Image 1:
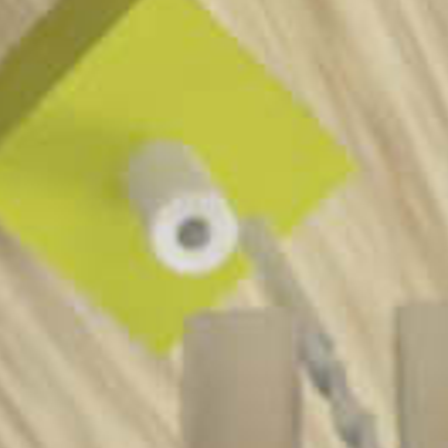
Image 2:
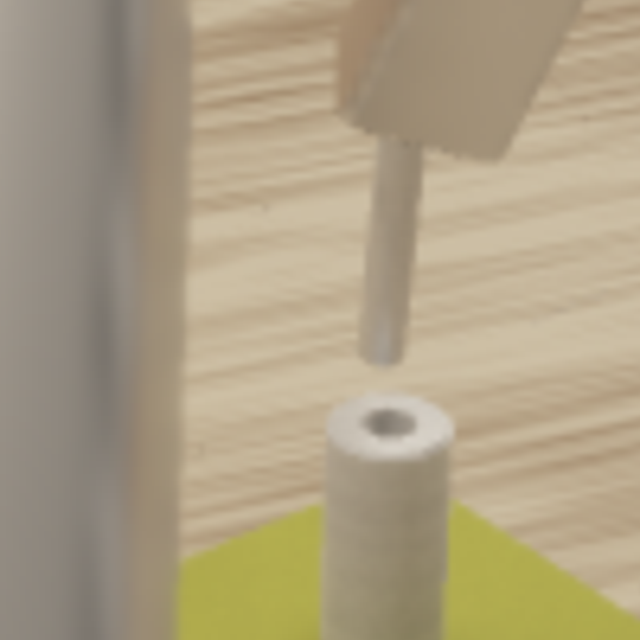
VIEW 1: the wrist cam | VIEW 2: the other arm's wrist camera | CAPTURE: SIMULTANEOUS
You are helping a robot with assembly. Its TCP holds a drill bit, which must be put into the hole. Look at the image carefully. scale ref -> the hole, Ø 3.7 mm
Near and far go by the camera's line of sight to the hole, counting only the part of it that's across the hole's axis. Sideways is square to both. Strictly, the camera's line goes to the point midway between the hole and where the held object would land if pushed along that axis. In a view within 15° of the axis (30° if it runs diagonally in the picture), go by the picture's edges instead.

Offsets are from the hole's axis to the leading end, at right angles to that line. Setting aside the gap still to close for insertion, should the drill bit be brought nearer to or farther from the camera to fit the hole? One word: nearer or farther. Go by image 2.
nearer

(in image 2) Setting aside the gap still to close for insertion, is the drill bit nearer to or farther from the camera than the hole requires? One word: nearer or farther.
farther

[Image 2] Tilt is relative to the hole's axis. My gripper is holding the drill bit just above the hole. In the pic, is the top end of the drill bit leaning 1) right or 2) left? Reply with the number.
1

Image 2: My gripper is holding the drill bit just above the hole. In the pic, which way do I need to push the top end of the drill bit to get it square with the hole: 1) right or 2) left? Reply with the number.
2

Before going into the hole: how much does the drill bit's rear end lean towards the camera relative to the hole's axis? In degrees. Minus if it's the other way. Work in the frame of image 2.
1

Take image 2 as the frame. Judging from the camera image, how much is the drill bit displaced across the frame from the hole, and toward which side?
0.8 mm toward the left

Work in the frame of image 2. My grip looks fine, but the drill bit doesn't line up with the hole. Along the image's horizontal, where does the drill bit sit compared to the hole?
To the left of it.
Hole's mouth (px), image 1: [193, 235]
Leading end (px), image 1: [251, 227]
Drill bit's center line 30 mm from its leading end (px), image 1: [332, 379]
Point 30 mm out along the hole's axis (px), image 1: [267, 369]
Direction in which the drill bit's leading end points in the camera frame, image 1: [-0.18, -0.49, 0.86]
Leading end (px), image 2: [379, 358]
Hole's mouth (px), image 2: [389, 423]
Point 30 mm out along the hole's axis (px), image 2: [405, 22]
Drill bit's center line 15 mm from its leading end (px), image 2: [399, 165]
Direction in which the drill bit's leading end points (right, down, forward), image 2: [-0.06, 0.89, 0.45]
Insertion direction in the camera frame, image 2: [-0.01, 0.90, 0.43]
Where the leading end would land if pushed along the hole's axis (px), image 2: [379, 381]
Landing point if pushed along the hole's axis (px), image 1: [247, 221]

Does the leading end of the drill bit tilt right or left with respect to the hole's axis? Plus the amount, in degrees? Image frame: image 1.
Right, 2°

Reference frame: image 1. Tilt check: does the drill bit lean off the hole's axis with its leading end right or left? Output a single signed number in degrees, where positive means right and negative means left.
2
